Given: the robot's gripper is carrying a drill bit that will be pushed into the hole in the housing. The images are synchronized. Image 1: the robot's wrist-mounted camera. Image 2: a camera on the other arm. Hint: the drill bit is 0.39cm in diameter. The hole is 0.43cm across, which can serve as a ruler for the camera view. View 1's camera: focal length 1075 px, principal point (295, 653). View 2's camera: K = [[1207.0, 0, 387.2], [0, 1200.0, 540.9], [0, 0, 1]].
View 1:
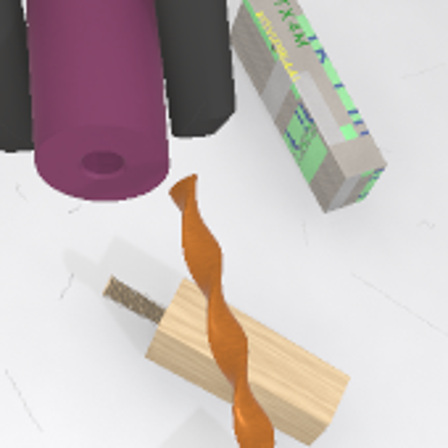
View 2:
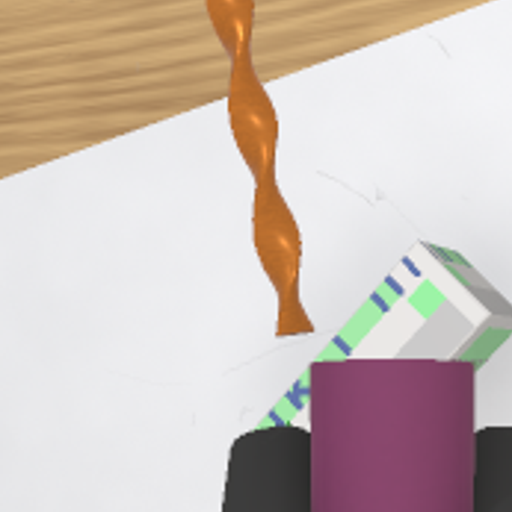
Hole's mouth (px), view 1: (103, 165)
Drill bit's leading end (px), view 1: (182, 184)
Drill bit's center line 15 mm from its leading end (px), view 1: (221, 318)
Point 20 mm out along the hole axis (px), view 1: (115, 351)
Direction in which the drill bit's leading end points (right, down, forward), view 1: [-0.27, -0.96, 0.11]
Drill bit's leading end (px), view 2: (296, 333)
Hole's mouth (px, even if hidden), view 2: (392, 364)
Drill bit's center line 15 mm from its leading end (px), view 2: (260, 153)
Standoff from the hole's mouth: 2.5 mm
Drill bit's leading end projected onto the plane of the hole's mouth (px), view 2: (296, 364)
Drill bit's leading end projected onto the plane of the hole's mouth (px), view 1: (181, 161)
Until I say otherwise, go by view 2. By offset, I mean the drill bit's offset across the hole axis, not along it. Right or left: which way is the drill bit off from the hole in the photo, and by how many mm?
Left, 8.0 mm
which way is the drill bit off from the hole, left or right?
left
